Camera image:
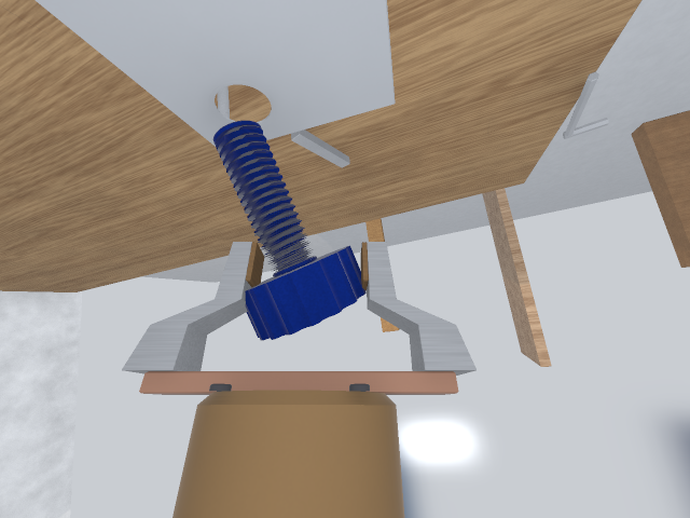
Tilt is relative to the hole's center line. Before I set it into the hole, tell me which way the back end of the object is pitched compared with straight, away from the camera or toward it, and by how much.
Away from the camera by 9.2°

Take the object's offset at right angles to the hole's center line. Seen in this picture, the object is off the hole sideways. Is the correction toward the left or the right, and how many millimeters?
Toward the right, 3.1 mm

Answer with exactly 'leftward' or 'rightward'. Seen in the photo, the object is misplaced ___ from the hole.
leftward

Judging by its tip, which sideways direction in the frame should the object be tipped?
Right

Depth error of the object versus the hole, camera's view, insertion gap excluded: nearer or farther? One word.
farther

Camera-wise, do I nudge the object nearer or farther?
nearer
